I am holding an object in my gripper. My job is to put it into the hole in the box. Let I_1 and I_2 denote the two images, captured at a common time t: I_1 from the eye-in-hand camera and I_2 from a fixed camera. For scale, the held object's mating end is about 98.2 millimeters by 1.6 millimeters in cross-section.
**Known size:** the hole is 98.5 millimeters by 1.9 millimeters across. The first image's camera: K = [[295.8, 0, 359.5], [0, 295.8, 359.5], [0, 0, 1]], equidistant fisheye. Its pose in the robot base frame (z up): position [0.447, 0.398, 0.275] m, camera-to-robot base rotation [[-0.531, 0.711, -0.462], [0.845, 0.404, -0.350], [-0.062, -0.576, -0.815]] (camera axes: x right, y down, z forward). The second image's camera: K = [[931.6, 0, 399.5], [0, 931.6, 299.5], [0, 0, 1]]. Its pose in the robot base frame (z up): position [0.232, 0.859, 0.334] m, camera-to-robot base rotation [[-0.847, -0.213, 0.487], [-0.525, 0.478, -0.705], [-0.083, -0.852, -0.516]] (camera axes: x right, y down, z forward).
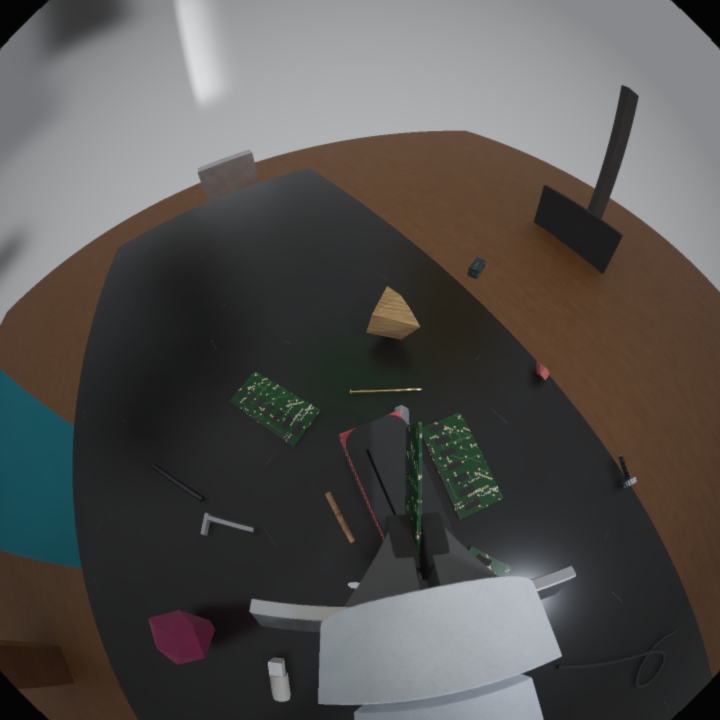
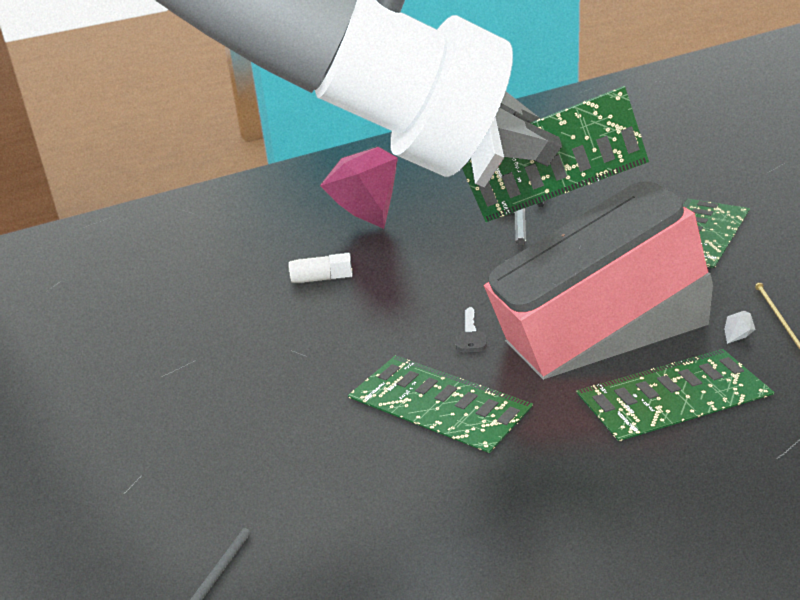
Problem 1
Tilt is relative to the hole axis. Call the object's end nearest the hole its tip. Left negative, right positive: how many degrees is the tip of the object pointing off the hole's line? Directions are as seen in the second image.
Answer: 2°
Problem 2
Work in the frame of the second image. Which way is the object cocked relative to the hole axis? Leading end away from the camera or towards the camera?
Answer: Towards
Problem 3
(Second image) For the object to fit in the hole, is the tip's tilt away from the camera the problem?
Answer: No
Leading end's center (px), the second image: [565, 192]
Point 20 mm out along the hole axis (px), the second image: [557, 211]
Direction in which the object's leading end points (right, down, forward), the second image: [0.40, 0.77, 0.49]
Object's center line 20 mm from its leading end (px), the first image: [410, 521]
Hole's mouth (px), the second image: [566, 238]
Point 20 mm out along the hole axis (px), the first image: [400, 521]
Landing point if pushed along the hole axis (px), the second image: [579, 234]
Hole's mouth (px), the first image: [395, 515]
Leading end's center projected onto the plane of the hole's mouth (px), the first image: [396, 504]
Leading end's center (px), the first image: [406, 512]
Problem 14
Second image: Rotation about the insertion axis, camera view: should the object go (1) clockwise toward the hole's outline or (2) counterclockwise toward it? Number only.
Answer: 2
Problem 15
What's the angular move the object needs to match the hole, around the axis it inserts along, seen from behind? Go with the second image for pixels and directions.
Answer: 23 degrees counterclockwise
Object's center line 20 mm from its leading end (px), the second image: [554, 163]
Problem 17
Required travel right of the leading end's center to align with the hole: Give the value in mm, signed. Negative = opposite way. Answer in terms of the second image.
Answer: -8
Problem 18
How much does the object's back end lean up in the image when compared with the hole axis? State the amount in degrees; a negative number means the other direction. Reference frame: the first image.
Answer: -2
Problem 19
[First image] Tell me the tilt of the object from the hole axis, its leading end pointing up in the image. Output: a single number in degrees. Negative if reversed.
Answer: 2
